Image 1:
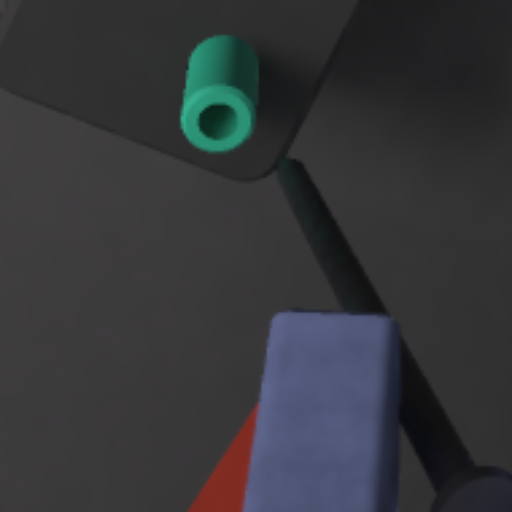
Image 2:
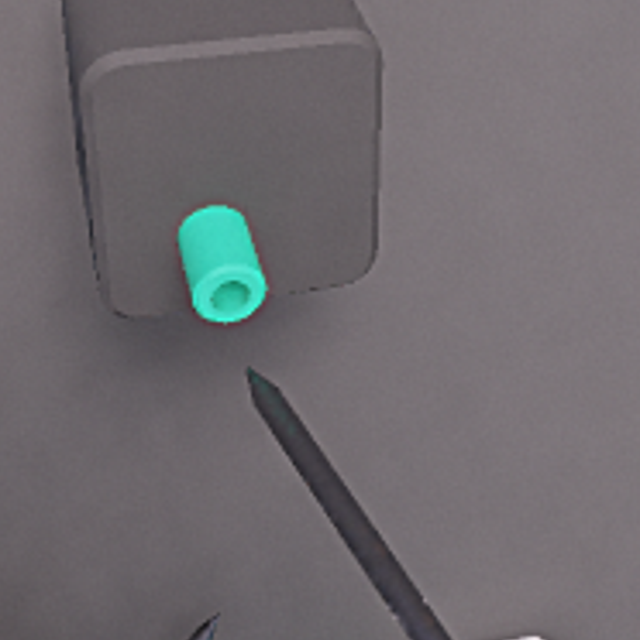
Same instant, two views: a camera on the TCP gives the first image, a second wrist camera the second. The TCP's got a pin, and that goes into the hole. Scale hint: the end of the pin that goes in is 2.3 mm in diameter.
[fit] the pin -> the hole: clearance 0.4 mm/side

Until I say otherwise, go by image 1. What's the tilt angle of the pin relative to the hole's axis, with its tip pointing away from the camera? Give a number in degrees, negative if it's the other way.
12

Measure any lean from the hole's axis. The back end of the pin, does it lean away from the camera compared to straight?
No

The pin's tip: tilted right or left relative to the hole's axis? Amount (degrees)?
Left, 11 deg

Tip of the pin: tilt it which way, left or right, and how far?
11° to the right

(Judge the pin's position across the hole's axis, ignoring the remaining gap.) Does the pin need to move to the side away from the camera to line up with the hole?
No
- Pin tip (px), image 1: (282, 158)
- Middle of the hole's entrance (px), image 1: (218, 121)
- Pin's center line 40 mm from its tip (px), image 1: (418, 410)
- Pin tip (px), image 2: (247, 368)
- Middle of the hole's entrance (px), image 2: (230, 296)
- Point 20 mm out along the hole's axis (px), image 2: (281, 472)
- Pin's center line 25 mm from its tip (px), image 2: (404, 601)
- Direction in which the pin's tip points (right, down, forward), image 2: [-0.57, -0.52, 0.63]
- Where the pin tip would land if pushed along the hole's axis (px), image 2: (240, 345)
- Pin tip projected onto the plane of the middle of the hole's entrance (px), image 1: (283, 138)
